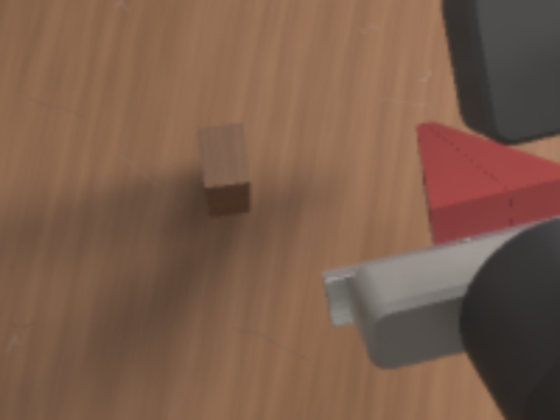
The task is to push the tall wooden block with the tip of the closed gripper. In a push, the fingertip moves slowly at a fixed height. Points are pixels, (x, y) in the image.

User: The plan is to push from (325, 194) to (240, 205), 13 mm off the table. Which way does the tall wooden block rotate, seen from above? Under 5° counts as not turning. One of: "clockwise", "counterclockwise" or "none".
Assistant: clockwise

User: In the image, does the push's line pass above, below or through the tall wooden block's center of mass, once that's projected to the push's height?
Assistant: Below it

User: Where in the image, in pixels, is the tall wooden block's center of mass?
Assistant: (225, 173)

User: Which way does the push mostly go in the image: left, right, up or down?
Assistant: left
